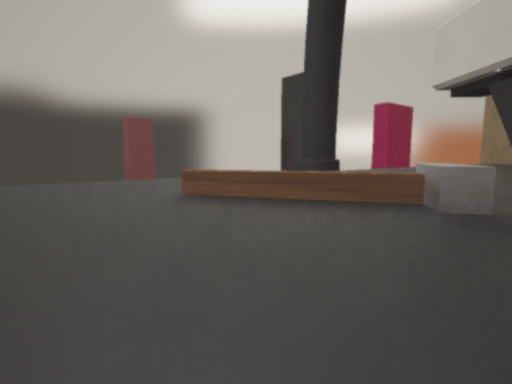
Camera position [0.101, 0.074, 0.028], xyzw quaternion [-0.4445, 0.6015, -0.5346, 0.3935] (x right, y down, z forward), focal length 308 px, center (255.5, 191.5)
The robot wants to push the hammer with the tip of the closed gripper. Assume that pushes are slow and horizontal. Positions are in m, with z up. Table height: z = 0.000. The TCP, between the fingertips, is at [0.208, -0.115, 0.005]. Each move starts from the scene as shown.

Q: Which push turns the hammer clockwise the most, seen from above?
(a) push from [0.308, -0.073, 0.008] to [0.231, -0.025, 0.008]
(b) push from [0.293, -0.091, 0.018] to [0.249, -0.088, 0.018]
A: (b)

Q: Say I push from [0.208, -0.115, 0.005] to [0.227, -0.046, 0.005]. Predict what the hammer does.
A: It slides, and turns clockwise by about 45° (seen from above).

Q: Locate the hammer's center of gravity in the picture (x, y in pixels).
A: [424, 183]
